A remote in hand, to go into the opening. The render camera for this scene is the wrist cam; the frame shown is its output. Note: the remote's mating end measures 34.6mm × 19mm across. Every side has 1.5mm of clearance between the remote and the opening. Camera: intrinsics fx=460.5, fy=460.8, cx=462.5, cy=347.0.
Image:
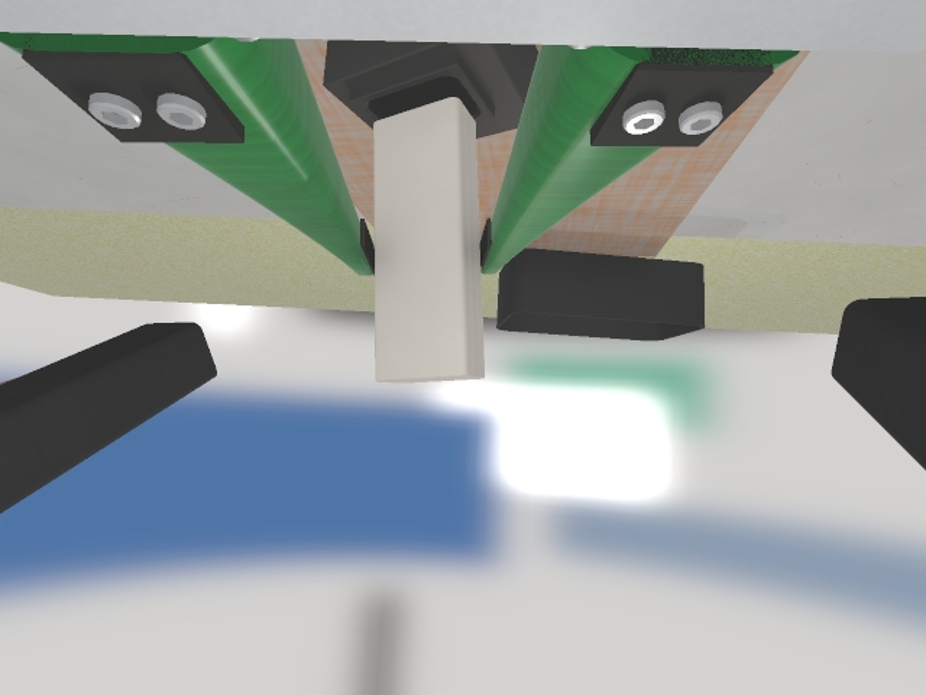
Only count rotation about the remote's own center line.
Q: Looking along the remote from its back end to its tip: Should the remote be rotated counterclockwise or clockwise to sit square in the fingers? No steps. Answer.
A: clockwise
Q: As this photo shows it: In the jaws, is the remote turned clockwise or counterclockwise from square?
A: counterclockwise
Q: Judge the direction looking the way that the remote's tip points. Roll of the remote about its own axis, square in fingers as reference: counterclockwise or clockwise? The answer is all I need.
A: counterclockwise
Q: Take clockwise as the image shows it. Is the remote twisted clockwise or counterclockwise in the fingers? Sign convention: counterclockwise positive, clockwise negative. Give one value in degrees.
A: 27.4
